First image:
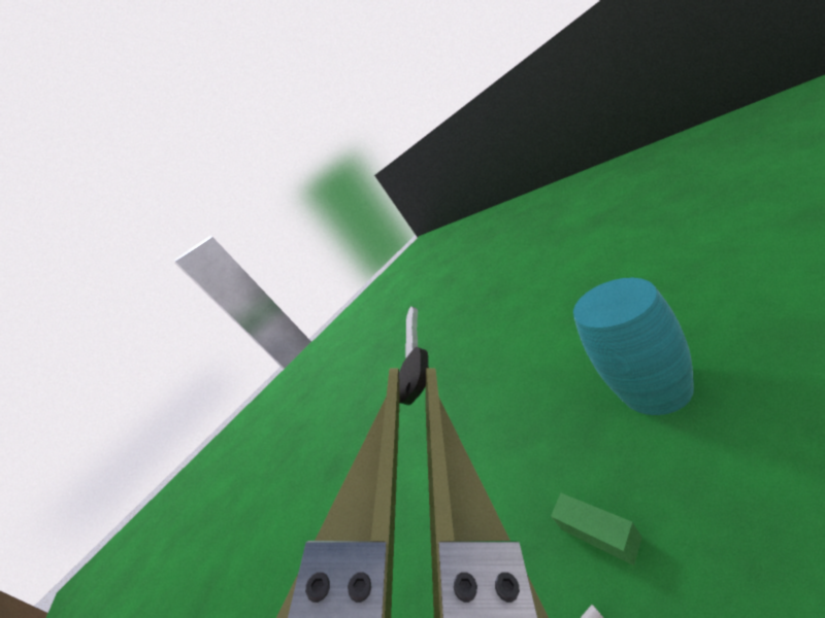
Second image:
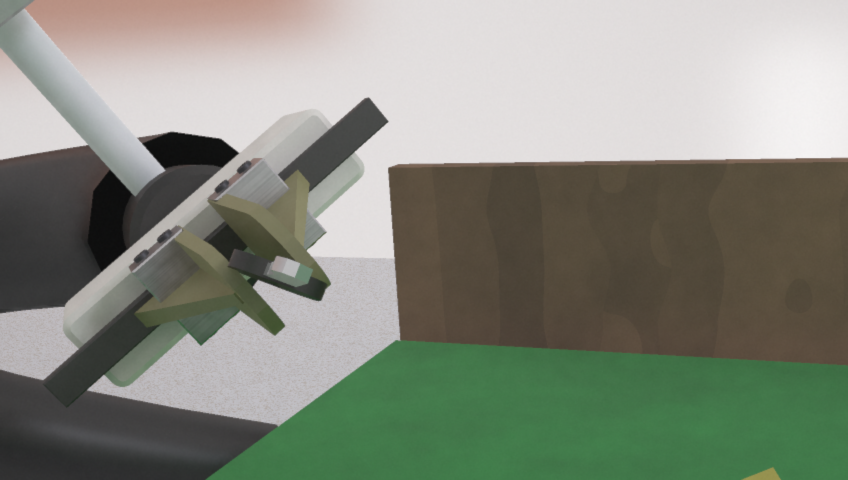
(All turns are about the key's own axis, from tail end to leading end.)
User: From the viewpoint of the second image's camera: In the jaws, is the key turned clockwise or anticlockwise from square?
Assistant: Anticlockwise
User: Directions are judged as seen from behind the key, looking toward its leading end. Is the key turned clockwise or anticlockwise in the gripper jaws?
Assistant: Clockwise
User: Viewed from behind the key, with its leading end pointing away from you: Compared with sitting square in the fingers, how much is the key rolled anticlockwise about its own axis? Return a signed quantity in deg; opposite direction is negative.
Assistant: -27
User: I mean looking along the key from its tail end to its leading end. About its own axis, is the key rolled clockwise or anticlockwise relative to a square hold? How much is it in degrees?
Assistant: Clockwise, 27°
